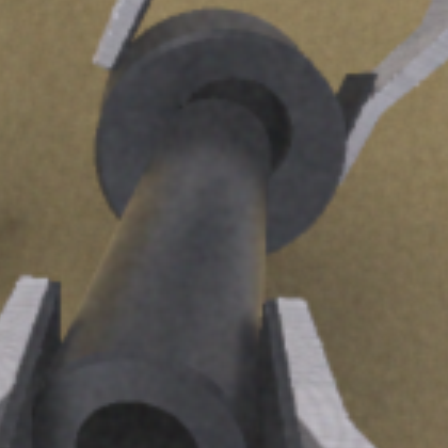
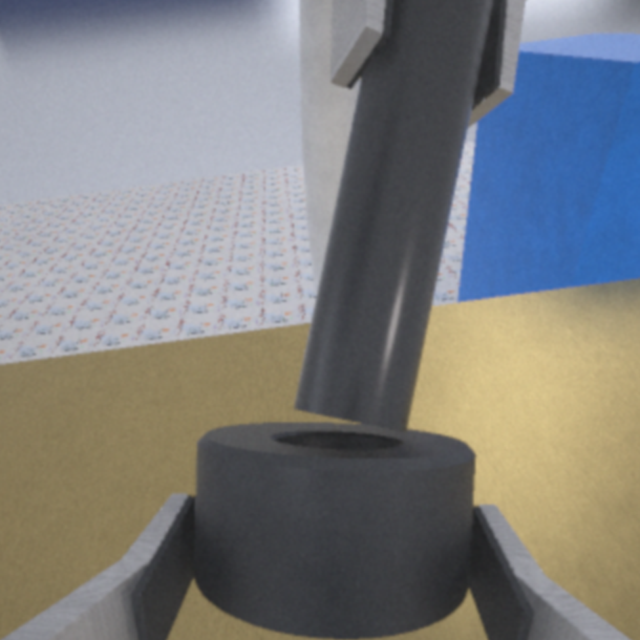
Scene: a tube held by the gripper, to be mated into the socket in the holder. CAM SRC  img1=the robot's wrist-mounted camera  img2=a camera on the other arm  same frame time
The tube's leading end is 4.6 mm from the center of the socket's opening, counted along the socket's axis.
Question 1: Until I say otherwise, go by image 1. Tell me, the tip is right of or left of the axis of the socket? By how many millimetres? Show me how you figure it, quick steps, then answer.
Tip at (214, 151), socket at (232, 135)
Gap along the axis ≈ 4.6 mm
Pushed straight in, it lands at (213, 145)
Its miss has a component of 21.1 px left
Scale that way ≈ 3.4 px/mm
Offset = 21.1 / 3.4 = 6.2 mm
Answer: left, 6.2 mm

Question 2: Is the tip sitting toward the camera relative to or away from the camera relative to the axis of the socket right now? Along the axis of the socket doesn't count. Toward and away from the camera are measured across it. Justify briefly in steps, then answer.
Image 1: tip at (214, 151), socket at (232, 135)
Image 2: tip at (349, 420), socket at (336, 438)
Let g be the gap along the axis, d the offset away from image 1's camera, and s the offset to the right in image 1
s ≈ -6.2 mm
In image 1 it looks 2.6 mm out along the axis: 0.35 g + 0.94 d + 0.04 s = 2.6
In image 2 it looks 5.2 mm out along the axis: 0.99 g + 0.09 d - 0.1 s = 5.2
Solving: g = 4.5 mm, d = 1.4 mm
Answer: away

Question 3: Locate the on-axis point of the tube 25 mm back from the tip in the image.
(206, 184)

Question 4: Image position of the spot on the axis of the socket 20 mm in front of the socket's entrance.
(240, 160)

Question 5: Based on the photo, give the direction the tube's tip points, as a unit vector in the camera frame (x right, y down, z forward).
[0.16, -0.31, 0.94]

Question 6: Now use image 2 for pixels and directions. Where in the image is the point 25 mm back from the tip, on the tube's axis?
(367, 332)

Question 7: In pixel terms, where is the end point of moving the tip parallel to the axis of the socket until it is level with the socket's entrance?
(348, 436)
